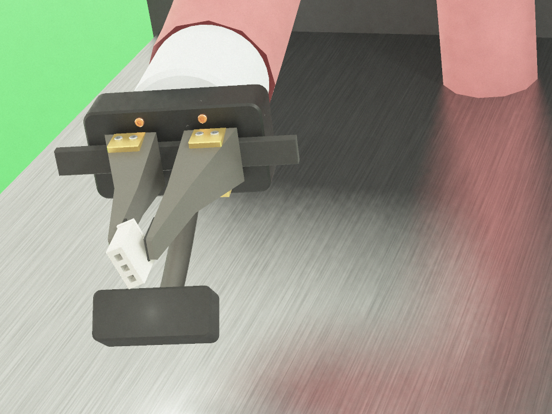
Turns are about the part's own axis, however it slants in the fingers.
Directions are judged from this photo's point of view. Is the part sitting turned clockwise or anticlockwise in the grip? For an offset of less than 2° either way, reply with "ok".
anticlockwise

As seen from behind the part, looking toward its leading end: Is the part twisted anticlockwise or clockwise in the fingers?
clockwise

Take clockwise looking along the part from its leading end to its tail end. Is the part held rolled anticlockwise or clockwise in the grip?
anticlockwise

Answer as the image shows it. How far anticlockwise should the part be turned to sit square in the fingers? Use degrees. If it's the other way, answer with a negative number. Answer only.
-20

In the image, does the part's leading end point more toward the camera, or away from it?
toward
